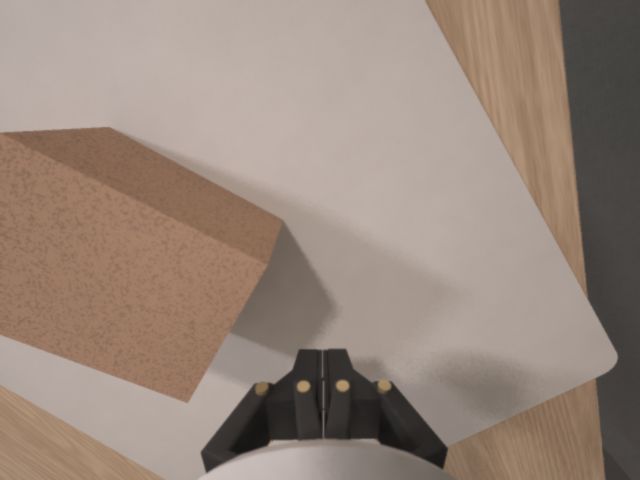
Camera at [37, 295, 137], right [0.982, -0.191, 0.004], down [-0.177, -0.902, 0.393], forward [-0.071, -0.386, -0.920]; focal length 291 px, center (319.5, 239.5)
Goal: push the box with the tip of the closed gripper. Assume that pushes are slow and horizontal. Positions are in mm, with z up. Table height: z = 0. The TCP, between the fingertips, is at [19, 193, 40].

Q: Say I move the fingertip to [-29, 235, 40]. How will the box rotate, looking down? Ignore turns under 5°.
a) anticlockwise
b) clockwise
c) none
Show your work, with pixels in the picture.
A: The push goes from [322, 367] to [184, 308].
In the picture, it goes mostly left.
The center of mass is at [148, 264]. Projected to the push's height, it's at [126, 284].
The push's line passes through the center of mass.
Pushing left, through the center of mass, slides it with almost no turn.
Answer: c

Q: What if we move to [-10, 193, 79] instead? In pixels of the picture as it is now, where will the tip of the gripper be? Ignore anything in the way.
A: [237, 476]

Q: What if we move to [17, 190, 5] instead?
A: [318, 322]
